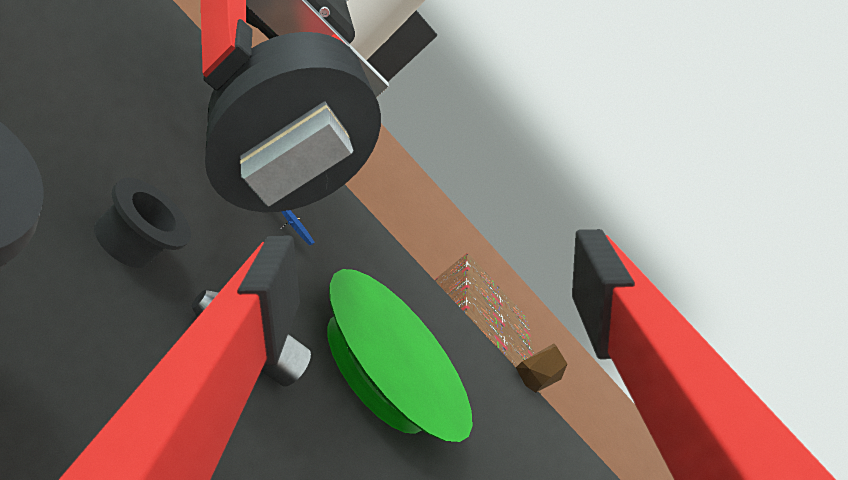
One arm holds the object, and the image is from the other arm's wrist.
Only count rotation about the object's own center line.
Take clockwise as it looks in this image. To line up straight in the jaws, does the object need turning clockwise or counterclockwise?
Counterclockwise
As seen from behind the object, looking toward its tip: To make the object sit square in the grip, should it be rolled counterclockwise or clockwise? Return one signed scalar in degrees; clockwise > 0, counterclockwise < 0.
11
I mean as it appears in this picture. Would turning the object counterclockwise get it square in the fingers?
Yes
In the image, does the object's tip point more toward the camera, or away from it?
Toward
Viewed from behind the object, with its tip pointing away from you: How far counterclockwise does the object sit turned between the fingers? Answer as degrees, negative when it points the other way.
11
